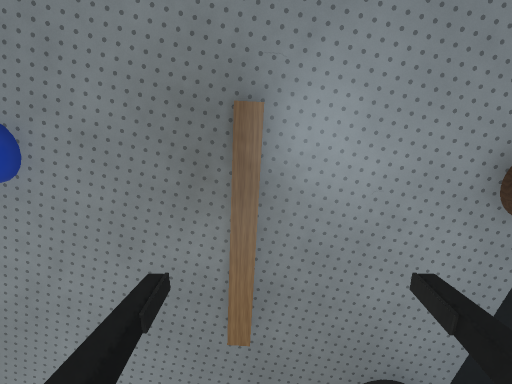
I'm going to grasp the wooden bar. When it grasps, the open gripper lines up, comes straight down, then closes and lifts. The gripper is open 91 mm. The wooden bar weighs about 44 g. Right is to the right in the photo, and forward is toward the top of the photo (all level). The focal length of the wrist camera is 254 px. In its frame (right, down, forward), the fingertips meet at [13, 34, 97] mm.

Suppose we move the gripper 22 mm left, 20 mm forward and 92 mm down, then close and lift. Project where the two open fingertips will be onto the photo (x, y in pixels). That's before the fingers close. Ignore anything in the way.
[181, 177] and [310, 176]

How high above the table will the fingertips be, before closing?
23 mm

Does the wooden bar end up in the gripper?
No.
